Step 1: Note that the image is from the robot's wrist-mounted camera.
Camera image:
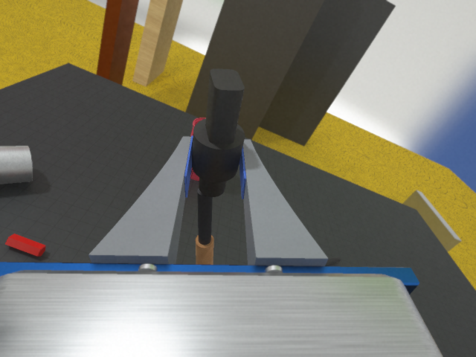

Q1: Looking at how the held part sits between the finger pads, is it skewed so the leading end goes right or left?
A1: left

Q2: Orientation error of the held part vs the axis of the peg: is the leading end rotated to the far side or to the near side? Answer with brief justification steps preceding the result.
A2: If it were straight, the held part would be seen about 48° from end-on
It's seen about 41° from end-on
Its rear end leans 48 - 41 = 7° to the near side, so its leading end points to the far side
=> far side

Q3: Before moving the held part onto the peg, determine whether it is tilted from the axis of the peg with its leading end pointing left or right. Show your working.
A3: Leading end at (211, 187)
50 mm back along its center line: (222, 109)
If it were straight, that would be at (214, 102)
The difference has a component of 8.0 px right
At about 2.32 px/mm, that's 8.0 / 2.32 = 3.4 mm
Its rear end leans asin(3.4 / 50) = 4° that way, so its leading end points left
=> left
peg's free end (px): (205, 190)
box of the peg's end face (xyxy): [197, 185, 212, 196]
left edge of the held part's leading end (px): (198, 186)
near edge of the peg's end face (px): (204, 196)
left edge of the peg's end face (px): (197, 190)
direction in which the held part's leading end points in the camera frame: [-0.15, 0.69, 0.70]
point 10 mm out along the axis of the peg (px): (205, 177)
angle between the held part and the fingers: 83°
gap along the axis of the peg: 3.0 mm
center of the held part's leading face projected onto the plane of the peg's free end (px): (211, 191)
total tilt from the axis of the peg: 7°
